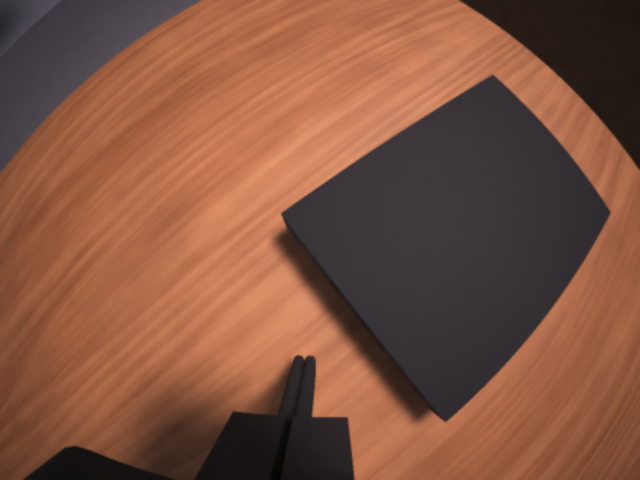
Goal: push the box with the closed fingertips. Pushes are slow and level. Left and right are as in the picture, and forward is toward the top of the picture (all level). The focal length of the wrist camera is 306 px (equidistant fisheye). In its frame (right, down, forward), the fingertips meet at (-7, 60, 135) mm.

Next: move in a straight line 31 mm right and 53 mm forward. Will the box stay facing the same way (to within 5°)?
No

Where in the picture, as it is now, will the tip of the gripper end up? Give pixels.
(368, 258)

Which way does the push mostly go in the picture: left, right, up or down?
up

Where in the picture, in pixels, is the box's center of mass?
(482, 216)
